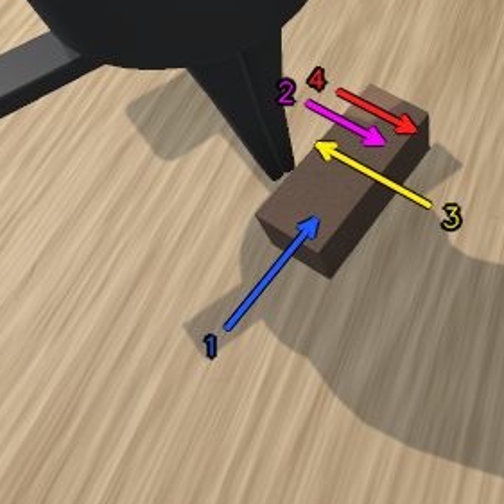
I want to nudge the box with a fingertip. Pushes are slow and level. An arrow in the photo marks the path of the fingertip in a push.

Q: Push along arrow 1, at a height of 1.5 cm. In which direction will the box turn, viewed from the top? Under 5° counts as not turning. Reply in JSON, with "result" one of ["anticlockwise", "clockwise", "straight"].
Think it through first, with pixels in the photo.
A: The push goes from (227, 327) to (314, 220).
In the photo, it goes mostly up.
The center of mass is at (351, 178).
The push's line passes through the center of mass.
Pushing up, through the center of mass, slides it with almost no turn.
Answer: {"result": "straight"}
